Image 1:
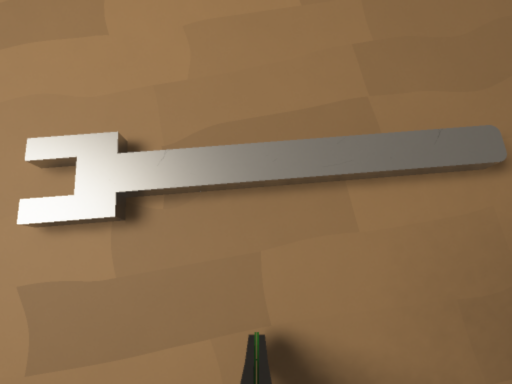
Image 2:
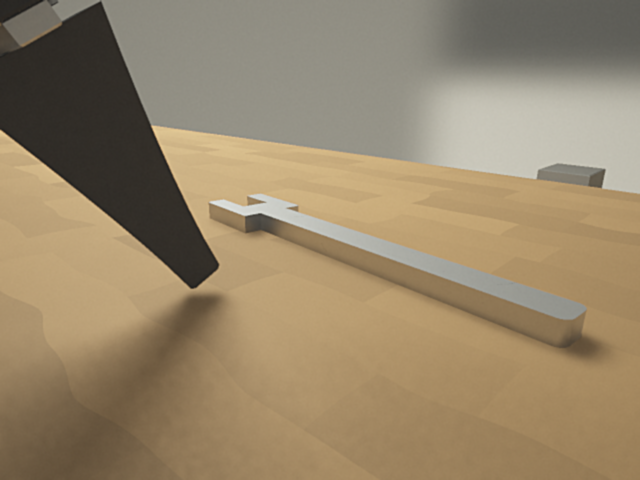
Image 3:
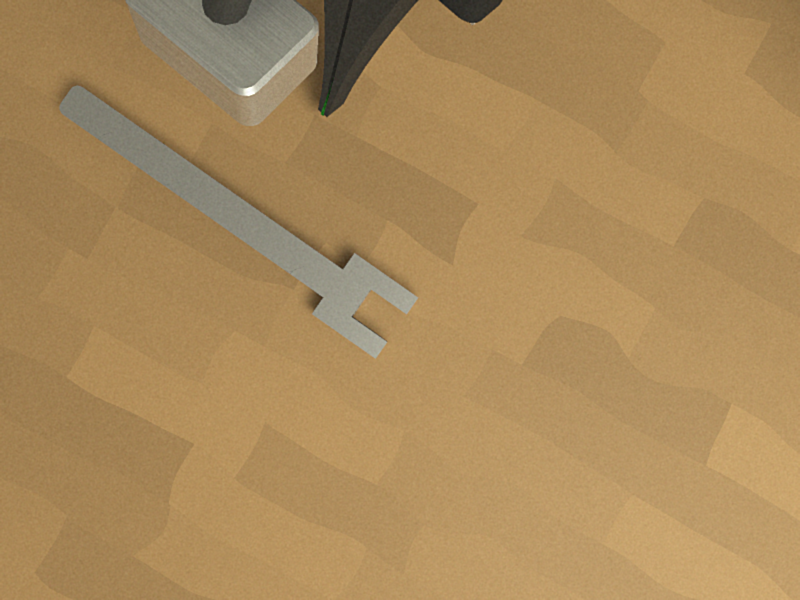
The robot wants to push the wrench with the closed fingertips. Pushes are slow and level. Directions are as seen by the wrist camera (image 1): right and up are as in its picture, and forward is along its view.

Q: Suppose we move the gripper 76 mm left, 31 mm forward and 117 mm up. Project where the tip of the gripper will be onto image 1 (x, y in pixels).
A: (107, 88)

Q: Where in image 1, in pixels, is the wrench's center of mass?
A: (244, 166)

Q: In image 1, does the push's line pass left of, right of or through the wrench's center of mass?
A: Left of it

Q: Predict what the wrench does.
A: It slides, and turns clockwise by about 25° (seen from above).

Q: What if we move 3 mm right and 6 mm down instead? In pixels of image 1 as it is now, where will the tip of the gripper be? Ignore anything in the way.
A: (264, 362)

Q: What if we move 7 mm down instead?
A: (256, 365)

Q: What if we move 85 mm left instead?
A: (51, 347)
